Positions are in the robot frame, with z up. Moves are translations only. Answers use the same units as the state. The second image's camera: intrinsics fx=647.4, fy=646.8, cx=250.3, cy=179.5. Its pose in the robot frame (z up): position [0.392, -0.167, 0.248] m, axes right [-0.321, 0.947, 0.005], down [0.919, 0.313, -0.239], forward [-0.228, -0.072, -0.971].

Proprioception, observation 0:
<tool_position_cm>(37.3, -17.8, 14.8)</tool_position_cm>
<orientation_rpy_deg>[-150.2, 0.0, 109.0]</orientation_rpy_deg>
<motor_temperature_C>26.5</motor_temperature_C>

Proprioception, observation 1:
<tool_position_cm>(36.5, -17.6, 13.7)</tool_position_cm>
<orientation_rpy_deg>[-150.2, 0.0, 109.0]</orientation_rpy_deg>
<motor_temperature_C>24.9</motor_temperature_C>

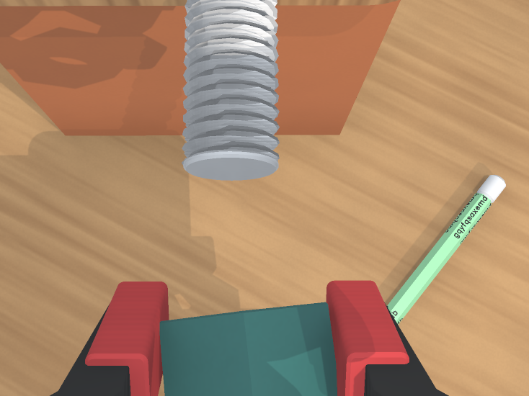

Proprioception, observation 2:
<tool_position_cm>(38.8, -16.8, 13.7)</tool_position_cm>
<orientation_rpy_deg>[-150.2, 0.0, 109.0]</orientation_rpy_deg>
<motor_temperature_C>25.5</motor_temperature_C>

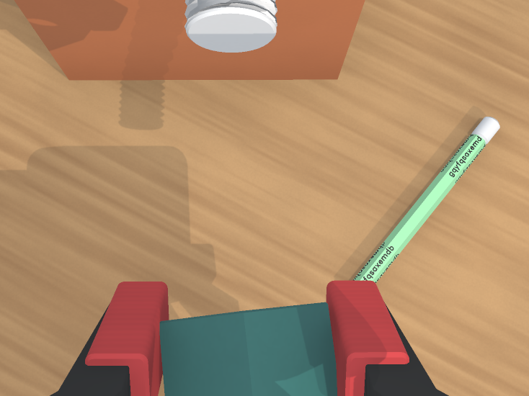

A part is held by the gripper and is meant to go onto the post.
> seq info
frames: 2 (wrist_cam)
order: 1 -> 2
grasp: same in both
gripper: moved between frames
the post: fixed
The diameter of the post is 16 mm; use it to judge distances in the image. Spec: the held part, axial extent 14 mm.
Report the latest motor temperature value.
25.5 C
